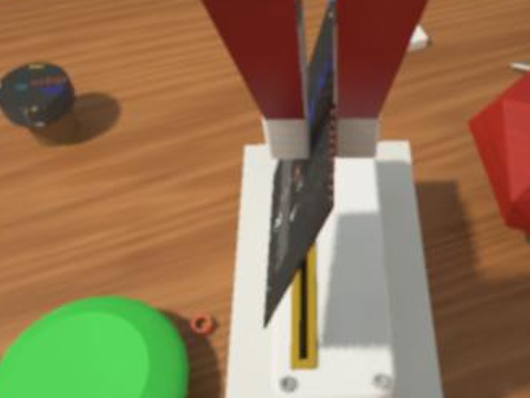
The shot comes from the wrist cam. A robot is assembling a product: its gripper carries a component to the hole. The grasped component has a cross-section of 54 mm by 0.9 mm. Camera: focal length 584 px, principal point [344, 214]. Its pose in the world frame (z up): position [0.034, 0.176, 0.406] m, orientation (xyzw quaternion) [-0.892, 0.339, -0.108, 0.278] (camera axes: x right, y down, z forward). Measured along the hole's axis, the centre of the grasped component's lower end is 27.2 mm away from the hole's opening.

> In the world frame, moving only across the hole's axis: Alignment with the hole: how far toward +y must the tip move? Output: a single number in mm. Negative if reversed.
-6
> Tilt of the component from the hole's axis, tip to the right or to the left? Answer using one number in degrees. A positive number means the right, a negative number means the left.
-13
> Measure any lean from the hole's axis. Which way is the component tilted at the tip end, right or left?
Left
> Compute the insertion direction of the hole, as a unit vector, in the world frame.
[0.00, 0.00, -1.00]
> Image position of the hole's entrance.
[303, 285]
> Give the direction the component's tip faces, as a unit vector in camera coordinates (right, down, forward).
[-0.26, 0.42, 0.87]
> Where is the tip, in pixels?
[269, 247]
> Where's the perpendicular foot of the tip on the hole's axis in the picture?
[299, 246]
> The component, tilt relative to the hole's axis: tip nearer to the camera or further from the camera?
further
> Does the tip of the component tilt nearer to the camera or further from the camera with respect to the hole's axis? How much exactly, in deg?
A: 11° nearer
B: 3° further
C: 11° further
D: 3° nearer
C
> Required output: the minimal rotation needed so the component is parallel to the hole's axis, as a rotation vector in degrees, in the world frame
[-16, -6, 0]
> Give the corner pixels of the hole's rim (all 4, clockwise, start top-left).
[299, 222], [307, 221], [308, 359], [299, 359]
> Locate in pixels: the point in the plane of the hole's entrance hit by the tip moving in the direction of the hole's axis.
[277, 286]
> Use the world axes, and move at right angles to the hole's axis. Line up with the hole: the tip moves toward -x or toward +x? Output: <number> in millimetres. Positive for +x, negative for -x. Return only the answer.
+8
